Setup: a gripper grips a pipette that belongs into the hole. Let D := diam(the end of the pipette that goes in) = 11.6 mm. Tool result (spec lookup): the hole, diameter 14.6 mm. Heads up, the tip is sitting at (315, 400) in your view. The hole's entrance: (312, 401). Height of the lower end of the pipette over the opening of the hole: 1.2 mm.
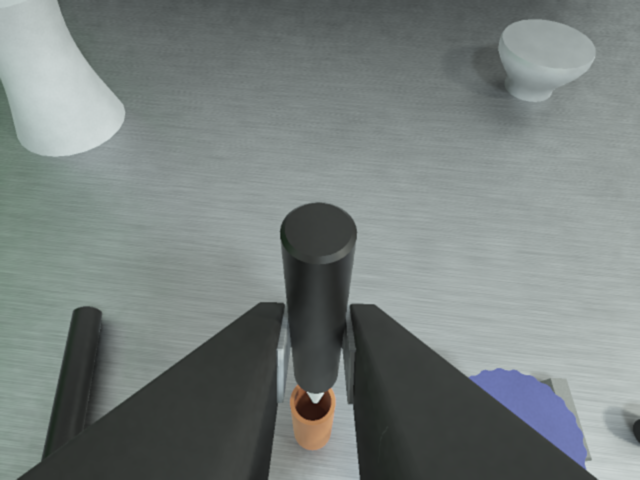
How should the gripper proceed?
It's lined up and straight, so push it straight in.

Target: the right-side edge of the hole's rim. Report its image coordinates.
(331, 401)

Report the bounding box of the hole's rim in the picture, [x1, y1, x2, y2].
[294, 382, 331, 420]

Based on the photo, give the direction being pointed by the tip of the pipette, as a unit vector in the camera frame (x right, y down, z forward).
[-0.01, 0.58, 0.81]

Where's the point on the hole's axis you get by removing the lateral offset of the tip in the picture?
(312, 400)

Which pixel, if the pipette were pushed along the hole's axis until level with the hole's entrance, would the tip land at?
(315, 401)

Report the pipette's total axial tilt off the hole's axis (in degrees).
0 deg

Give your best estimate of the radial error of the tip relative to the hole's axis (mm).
1.0 mm
